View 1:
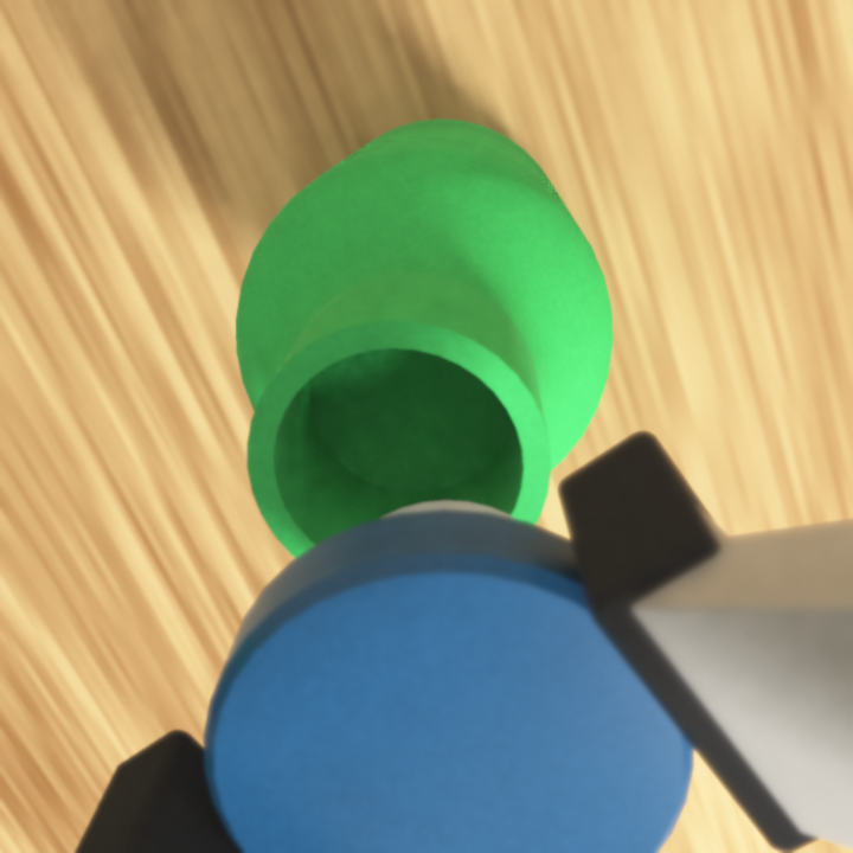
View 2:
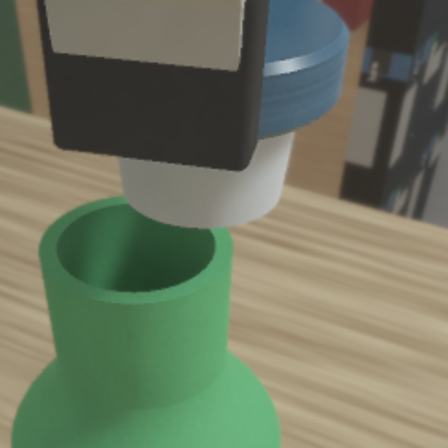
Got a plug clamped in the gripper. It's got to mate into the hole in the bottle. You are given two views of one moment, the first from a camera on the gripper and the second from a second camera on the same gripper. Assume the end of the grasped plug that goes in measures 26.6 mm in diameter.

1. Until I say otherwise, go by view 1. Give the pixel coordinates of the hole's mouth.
(397, 468)

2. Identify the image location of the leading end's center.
(448, 610)

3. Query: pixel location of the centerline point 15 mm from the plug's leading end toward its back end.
(447, 708)

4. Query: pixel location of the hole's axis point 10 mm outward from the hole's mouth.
(389, 511)

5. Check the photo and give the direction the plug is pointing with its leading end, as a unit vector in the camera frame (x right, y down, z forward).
[0.02, -0.36, 0.93]

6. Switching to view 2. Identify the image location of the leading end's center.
(201, 187)

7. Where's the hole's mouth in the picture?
(136, 244)

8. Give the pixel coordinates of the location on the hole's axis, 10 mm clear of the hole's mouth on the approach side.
(133, 189)

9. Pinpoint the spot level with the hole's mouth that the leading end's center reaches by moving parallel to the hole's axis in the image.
(200, 257)

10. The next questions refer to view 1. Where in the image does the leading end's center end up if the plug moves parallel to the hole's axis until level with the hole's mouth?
(451, 549)

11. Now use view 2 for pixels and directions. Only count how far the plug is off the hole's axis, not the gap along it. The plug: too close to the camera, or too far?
Too close

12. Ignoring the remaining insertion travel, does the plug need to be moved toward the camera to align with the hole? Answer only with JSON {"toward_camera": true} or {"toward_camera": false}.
{"toward_camera": false}

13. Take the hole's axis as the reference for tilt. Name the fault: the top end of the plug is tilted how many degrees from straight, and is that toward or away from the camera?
2 degrees away from the camera

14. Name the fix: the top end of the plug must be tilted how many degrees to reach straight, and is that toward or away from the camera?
2 degrees toward the camera

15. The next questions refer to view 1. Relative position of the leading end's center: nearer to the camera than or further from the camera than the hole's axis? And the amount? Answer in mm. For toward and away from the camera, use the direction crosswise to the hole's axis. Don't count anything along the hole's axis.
Further, 9.1 mm
